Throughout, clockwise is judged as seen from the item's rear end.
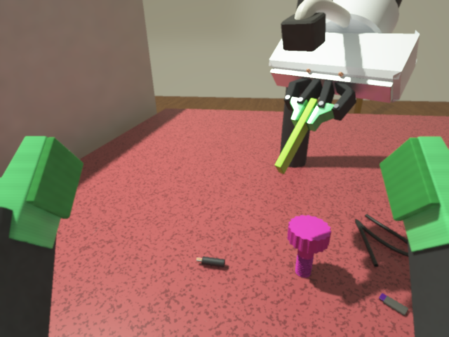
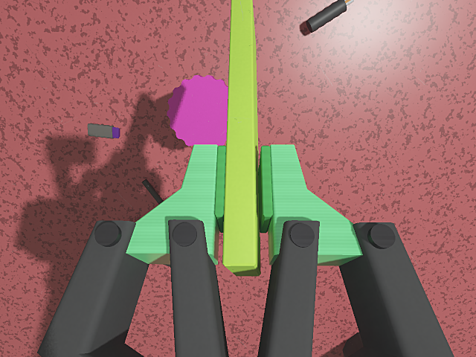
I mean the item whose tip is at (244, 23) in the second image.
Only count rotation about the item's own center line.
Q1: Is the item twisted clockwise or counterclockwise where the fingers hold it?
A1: counterclockwise
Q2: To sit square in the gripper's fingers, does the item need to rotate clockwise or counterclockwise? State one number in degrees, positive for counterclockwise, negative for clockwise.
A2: -6
